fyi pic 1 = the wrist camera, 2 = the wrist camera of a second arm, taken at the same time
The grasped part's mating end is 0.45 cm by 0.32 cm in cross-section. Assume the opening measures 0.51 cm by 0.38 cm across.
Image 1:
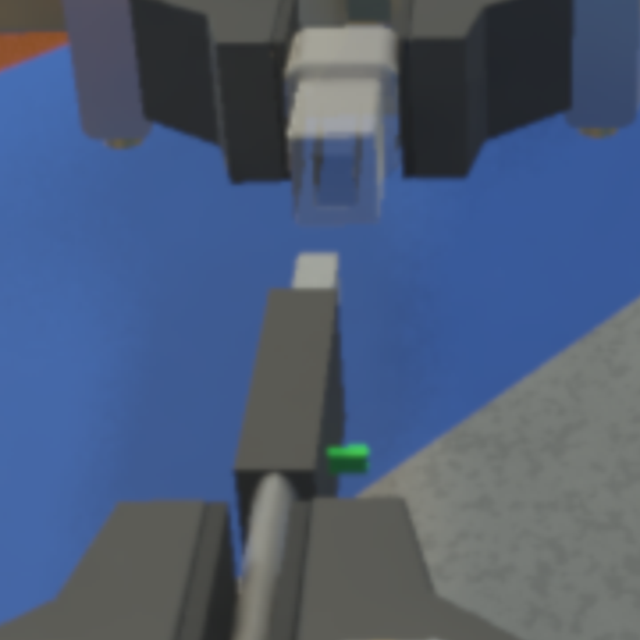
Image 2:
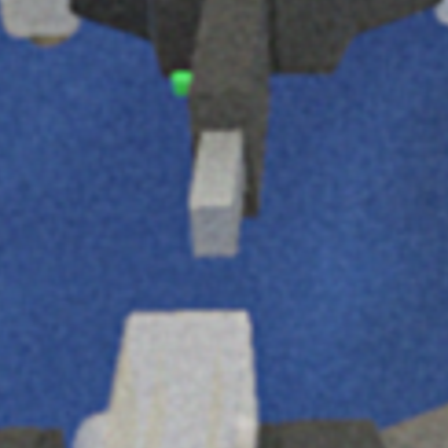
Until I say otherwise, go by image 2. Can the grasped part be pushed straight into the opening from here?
Yes. It's lined up and straight, so slide it straight in.

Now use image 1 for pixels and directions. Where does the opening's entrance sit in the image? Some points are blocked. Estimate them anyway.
(334, 181)

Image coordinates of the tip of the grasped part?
(319, 277)

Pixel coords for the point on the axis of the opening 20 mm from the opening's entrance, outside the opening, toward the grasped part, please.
(318, 283)

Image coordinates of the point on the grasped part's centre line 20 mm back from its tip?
(300, 406)

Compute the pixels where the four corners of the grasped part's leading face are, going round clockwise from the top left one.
(298, 253), (337, 253), (340, 301), (302, 302)

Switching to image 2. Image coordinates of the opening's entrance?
(193, 368)

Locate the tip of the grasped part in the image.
(212, 231)

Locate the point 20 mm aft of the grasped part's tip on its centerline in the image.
(229, 117)

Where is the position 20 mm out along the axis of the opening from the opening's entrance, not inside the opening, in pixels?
(213, 224)

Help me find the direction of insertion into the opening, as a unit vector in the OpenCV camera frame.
[0.00, 0.51, -0.86]

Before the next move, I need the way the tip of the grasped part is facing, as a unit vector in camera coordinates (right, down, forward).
[0.00, 0.51, -0.86]

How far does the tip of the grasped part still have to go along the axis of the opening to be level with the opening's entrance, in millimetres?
19.0 mm

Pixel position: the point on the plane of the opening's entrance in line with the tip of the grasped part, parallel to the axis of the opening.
(193, 368)

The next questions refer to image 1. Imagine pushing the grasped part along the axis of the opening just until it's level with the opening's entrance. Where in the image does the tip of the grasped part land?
(334, 181)
